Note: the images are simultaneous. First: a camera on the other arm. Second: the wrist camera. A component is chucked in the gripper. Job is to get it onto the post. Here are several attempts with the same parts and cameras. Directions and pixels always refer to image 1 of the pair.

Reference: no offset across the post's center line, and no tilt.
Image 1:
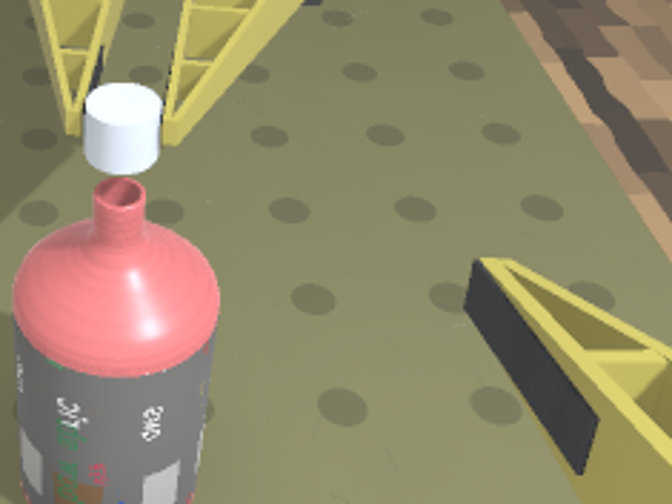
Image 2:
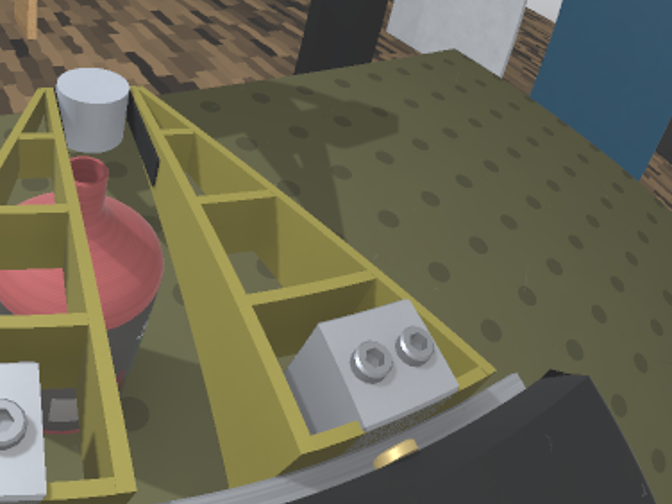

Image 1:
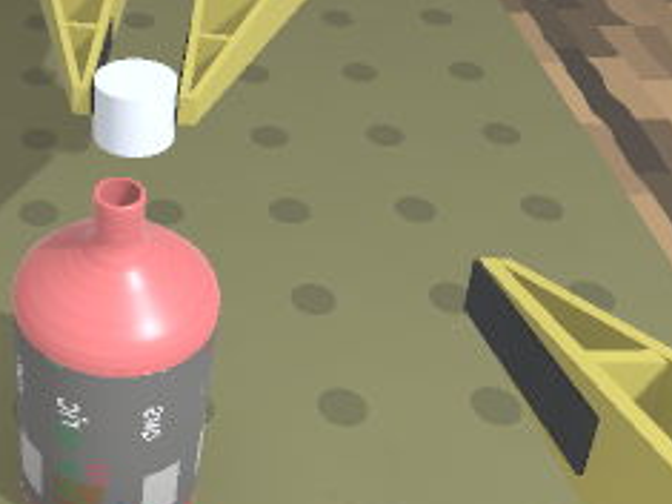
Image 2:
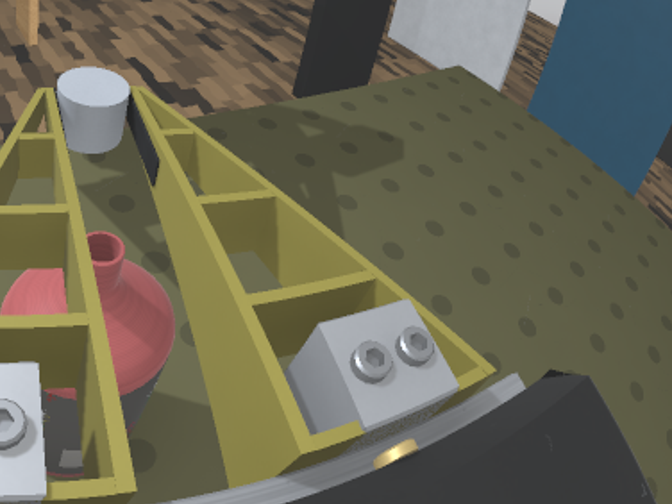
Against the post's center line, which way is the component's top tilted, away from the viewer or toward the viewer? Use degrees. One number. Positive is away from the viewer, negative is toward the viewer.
3

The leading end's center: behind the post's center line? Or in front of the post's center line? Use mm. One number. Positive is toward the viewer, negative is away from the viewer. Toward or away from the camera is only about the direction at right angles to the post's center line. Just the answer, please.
14.5
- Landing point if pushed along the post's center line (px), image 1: (128, 232)

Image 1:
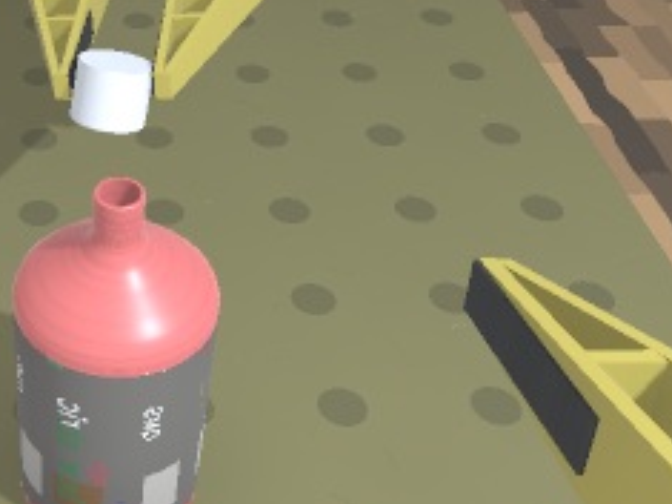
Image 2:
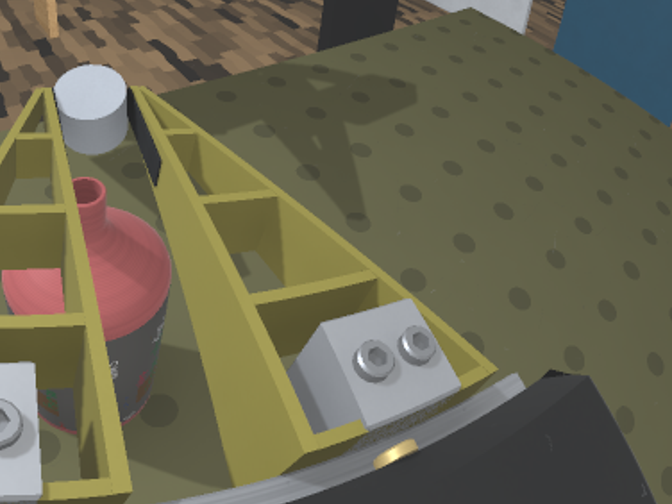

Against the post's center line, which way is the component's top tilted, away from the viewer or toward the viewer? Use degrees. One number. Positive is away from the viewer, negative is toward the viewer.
16

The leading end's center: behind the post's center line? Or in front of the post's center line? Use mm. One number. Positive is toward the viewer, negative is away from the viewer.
-0.3
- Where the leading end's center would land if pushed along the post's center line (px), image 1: (104, 191)
